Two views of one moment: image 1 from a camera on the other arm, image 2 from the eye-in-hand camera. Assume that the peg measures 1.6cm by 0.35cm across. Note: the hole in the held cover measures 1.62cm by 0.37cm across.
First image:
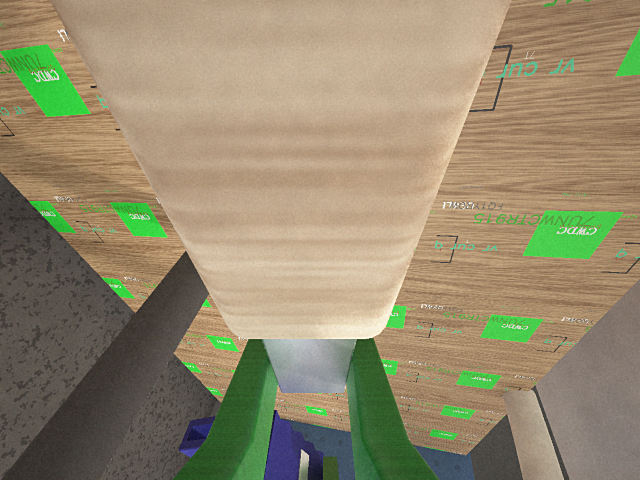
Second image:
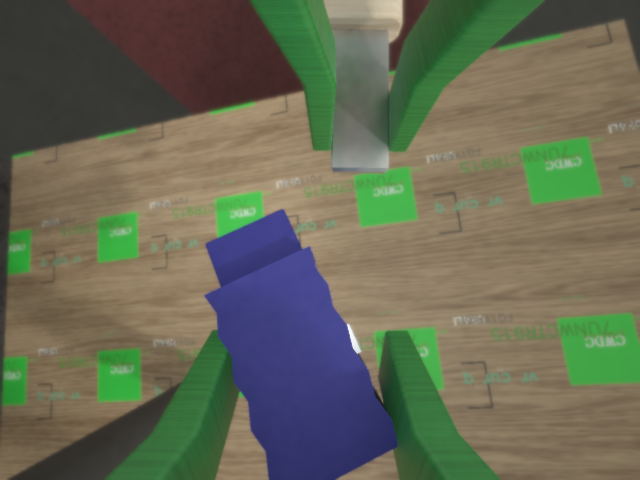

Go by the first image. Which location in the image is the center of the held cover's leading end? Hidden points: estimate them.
x=211, y=430

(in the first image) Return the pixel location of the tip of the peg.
x=312, y=386

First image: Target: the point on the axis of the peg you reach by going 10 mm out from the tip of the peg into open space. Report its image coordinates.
x=313, y=396

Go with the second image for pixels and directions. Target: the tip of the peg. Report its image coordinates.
x=359, y=172

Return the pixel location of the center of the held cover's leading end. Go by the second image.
x=248, y=229

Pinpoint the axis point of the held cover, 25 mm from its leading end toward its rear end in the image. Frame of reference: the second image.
x=288, y=324

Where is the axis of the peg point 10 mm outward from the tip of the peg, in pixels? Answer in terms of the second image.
x=359, y=208

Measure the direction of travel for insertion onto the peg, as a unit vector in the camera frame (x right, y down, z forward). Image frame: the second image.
[0.01, -1.00, 0.03]

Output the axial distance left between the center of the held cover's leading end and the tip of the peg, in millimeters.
17 mm

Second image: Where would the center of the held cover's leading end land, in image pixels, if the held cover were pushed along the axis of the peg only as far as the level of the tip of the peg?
x=249, y=163

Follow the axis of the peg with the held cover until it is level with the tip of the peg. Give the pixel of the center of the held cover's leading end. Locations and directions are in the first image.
x=190, y=418

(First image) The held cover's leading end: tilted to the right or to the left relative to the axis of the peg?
left

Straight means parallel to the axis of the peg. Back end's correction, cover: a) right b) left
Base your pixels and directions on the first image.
b

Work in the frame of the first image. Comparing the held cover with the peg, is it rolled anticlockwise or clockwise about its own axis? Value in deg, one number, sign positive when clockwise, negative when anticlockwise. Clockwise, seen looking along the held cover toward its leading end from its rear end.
-1

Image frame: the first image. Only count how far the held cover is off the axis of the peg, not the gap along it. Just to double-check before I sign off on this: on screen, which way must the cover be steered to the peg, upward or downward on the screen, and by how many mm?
Upward, 7 mm

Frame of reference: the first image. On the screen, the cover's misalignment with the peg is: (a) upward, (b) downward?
(b) downward

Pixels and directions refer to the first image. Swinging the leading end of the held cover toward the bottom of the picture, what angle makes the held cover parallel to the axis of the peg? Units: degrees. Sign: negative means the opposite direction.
+13

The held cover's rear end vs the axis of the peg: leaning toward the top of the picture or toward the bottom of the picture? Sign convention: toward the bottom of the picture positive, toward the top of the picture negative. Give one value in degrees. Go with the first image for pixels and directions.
+13

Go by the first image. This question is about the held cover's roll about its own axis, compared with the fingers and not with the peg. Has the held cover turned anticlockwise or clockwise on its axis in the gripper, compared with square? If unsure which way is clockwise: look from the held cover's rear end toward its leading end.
anticlockwise
